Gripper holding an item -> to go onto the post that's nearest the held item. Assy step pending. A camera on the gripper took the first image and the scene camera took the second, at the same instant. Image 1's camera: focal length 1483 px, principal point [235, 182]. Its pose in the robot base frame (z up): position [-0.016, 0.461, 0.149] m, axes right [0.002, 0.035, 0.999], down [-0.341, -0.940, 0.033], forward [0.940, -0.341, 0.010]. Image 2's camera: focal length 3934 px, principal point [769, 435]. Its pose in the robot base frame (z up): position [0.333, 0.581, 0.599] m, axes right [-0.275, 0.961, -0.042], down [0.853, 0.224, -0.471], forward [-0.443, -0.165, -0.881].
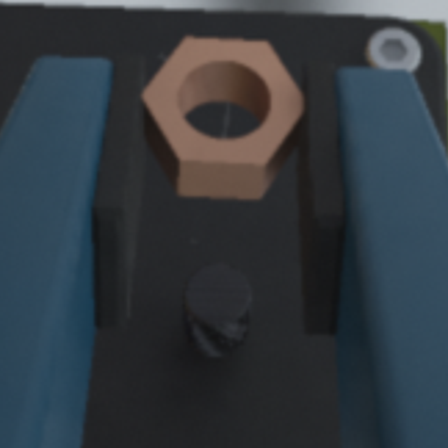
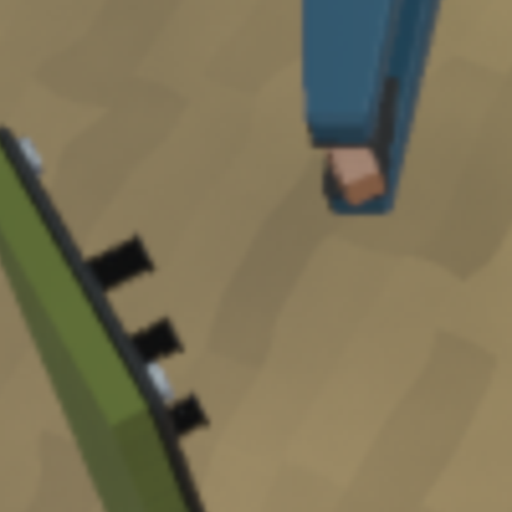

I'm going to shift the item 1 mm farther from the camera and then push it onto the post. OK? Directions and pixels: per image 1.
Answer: Not yet. That move goes the wrong way. Swing the item's tail end 2° left and 5° closer to the camera, pivoting on its leading end. Shift the item 1 mm closer to the camera. Then slide it straight on.
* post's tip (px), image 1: [217, 293]
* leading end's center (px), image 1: [220, 138]
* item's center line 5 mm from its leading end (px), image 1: [224, 100]
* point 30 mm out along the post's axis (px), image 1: [222, 140]
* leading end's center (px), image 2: [334, 168]
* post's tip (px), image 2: [146, 251]
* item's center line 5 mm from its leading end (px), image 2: [367, 153]
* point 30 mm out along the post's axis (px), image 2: [345, 153]
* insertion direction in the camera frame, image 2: [-0.87, 0.45, -0.20]
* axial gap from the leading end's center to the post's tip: 28 mm
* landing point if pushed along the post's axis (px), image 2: [150, 259]
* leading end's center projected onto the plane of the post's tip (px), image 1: [215, 279]
